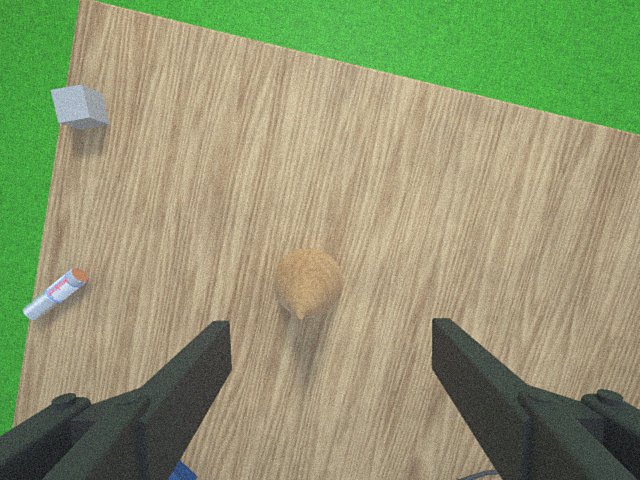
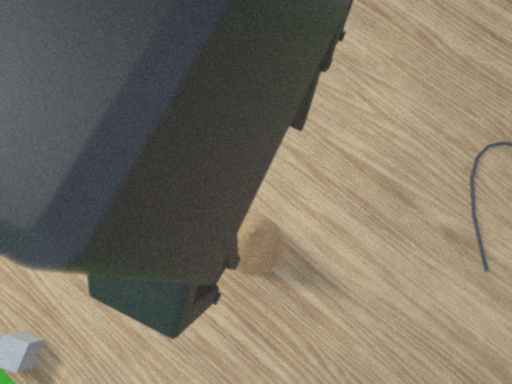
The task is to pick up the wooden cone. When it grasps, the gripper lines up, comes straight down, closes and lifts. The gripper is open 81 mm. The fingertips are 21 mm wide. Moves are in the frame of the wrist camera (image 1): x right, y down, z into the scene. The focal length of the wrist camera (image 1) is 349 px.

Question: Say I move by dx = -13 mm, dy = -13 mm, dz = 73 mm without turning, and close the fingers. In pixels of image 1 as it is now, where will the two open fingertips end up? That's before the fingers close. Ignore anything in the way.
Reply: (240, 288) and (372, 286)

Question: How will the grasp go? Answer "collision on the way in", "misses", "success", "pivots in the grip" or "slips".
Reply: success

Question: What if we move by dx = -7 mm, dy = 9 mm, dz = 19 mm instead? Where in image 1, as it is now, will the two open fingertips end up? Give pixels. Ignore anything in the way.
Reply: (226, 352) and (402, 350)

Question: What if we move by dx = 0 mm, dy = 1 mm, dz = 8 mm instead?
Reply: (235, 343) and (425, 341)
